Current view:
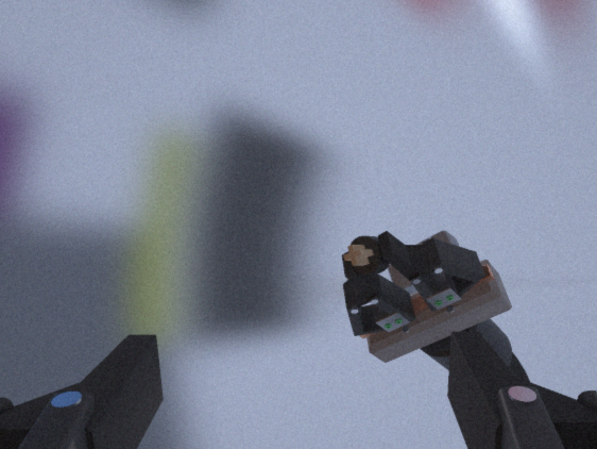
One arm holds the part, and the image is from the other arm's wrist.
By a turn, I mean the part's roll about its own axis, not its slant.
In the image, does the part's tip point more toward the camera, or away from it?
toward
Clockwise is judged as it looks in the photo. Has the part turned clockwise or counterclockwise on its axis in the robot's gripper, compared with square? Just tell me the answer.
clockwise
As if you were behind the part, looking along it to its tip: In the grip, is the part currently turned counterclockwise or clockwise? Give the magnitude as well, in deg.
counterclockwise, 9°
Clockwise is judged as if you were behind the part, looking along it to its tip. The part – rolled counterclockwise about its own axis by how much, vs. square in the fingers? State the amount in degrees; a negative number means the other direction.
9
